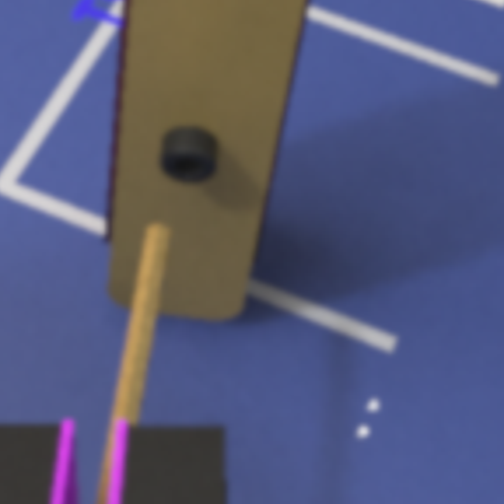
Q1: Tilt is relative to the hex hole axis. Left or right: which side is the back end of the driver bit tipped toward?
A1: Left
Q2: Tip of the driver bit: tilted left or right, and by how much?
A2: Right by 2°
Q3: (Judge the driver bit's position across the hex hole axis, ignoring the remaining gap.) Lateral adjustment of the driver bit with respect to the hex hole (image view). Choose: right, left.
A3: Right
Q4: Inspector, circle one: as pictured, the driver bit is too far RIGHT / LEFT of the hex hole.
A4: Left
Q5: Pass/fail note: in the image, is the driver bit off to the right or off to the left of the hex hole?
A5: Off to the left
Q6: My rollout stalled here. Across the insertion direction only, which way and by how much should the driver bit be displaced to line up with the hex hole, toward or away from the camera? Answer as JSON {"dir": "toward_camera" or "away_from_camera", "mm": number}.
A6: {"dir": "toward_camera", "mm": 3.3}
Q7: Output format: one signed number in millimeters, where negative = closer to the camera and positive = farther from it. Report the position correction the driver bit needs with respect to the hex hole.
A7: -3.3
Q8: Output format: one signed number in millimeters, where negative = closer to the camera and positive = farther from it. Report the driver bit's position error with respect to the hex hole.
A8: 3.3
